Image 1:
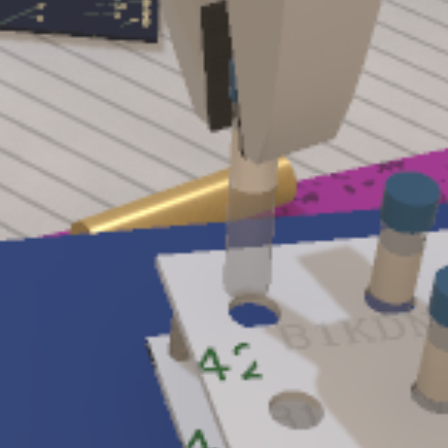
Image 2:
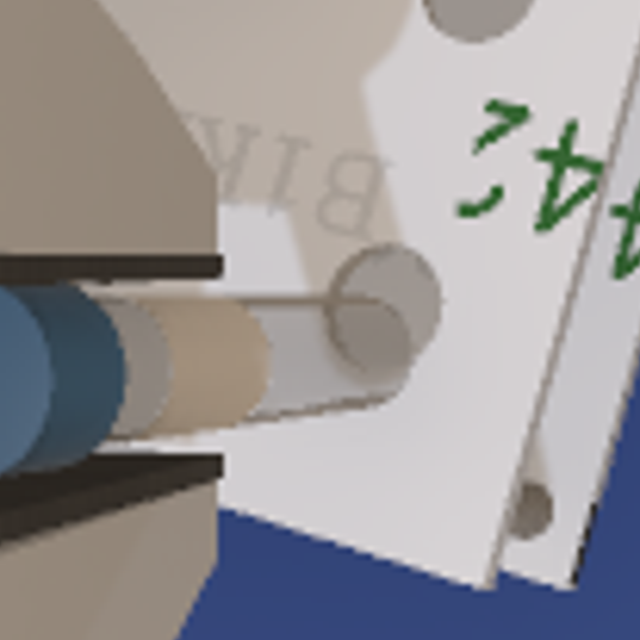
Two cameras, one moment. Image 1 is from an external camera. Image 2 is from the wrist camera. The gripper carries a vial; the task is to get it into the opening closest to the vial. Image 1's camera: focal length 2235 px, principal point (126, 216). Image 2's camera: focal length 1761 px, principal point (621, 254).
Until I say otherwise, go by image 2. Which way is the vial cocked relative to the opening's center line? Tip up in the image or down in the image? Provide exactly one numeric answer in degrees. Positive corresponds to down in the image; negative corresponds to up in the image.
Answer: -9
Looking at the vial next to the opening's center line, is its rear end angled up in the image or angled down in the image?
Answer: Down
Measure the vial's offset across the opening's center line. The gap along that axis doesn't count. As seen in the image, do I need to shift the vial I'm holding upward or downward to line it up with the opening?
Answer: upward
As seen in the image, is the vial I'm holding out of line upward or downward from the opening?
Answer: downward
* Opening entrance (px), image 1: (254, 311)
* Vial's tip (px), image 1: (246, 289)
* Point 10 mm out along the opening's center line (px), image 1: (261, 270)
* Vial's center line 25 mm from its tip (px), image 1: (253, 172)
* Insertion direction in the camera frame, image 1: [-0.08, 0.78, 0.62]
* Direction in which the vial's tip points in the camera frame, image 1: [-0.02, 0.87, 0.50]
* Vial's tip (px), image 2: (366, 351)
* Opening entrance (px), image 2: (382, 306)
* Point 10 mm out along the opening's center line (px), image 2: (327, 285)
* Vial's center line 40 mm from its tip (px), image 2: (52, 373)
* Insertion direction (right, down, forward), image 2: [0.27, 0.18, 0.94]
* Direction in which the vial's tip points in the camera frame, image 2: [0.29, 0.02, 0.96]
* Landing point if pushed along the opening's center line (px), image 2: (378, 355)
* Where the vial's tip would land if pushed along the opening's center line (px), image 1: (244, 298)
